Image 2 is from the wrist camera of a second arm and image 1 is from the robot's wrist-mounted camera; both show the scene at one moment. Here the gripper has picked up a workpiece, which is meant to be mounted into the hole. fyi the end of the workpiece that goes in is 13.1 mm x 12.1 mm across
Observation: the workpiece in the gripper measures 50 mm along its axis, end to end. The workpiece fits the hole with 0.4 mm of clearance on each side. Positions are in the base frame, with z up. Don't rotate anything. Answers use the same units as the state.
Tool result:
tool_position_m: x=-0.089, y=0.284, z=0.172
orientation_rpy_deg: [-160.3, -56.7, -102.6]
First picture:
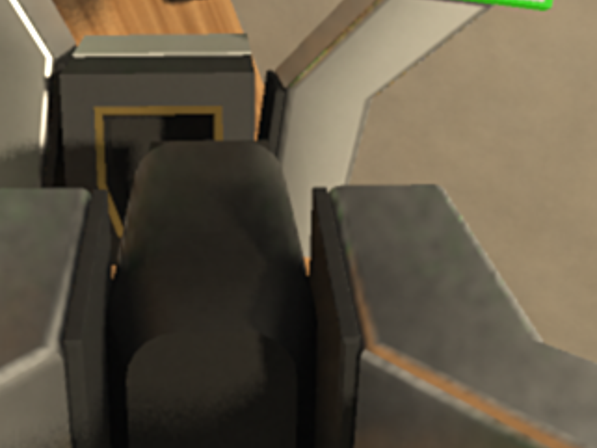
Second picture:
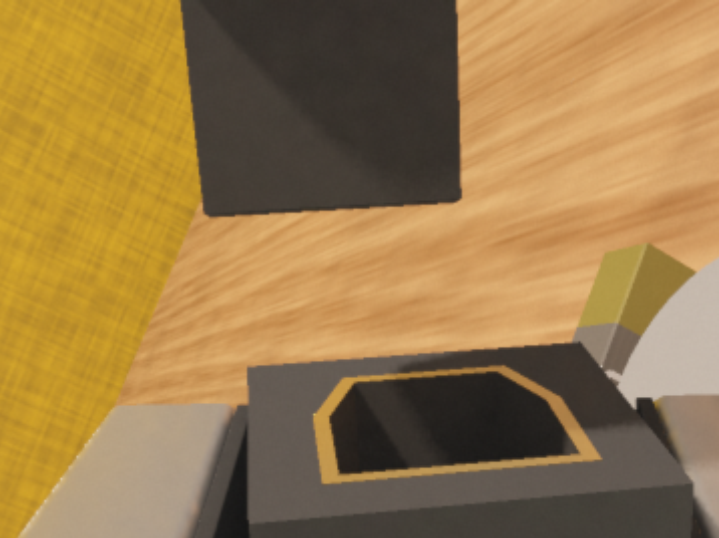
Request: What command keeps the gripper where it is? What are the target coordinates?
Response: x=-0.089, y=0.284, z=0.172
